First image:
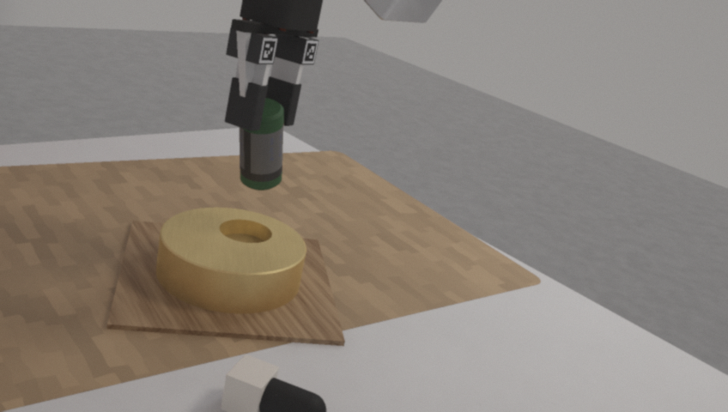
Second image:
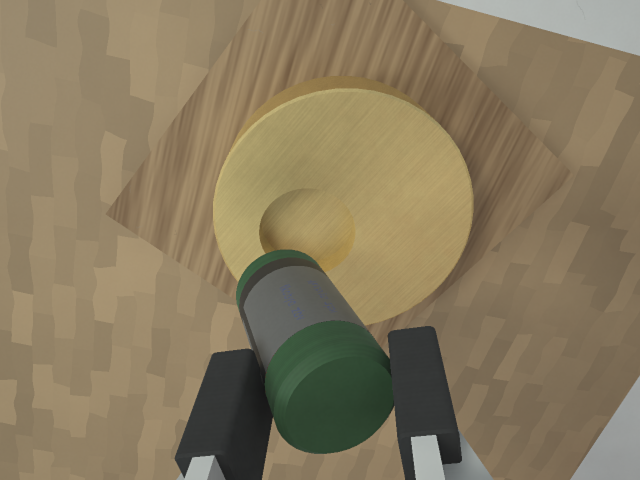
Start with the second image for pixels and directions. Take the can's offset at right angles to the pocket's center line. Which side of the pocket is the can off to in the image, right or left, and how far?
Left, 9 mm
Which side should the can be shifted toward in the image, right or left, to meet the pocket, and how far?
Right, 9 mm
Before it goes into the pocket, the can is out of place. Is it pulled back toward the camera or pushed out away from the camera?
Pushed out
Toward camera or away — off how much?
2 mm away from the camera.
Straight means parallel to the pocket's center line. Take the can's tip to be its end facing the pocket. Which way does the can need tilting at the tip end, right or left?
Right
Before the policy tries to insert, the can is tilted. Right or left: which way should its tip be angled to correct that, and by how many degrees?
Right, 15.4 degrees
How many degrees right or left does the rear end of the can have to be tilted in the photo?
15.4° left.
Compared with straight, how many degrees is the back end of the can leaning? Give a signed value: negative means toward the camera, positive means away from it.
-5.8°
